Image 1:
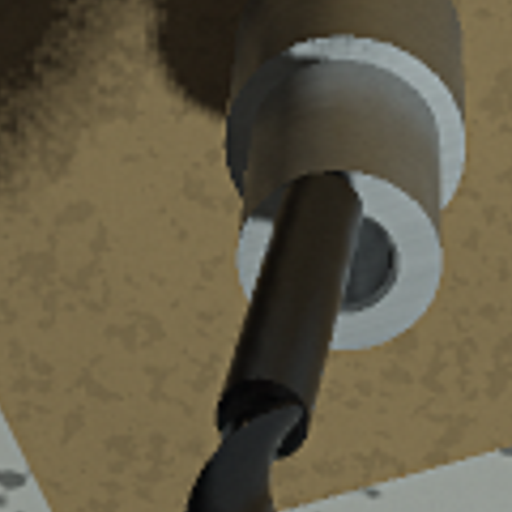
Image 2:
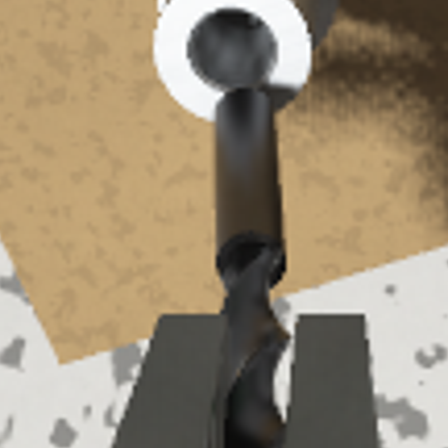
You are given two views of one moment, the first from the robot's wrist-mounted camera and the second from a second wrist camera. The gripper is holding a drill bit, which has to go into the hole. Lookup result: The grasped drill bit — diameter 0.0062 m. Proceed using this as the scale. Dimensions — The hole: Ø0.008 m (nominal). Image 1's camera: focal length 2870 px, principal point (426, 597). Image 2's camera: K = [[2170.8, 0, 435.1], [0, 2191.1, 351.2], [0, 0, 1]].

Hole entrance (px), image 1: (339, 262)
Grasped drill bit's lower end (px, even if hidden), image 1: (322, 206)
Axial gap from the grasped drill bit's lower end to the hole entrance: 2 mm
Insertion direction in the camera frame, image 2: [0.00, -0.47, 0.88]
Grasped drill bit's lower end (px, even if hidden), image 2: (244, 114)
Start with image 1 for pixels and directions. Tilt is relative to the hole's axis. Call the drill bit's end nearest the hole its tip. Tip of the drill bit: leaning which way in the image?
Right
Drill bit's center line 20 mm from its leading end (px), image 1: (286, 336)
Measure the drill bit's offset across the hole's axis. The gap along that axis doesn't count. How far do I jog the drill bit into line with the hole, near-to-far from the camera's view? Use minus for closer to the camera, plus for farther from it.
+6 mm
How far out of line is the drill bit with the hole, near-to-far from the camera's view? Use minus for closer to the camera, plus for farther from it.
-6 mm
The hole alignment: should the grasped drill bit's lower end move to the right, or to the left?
Right
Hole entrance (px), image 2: (232, 50)
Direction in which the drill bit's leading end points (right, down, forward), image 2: [-0.10, -0.50, 0.86]
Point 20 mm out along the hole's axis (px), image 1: (332, 403)
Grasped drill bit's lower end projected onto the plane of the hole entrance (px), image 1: (323, 193)
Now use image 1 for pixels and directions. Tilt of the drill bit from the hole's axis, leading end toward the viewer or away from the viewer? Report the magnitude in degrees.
2 deg away
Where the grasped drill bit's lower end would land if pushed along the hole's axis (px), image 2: (245, 106)
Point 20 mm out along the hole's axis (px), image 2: (214, 128)
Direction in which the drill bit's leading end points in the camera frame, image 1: [0.10, -0.55, 0.83]
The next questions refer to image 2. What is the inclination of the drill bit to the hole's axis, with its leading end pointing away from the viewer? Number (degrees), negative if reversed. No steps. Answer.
-1
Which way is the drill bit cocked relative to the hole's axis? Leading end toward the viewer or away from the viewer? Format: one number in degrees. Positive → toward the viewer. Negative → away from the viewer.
1
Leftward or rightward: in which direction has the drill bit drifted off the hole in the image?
Rightward
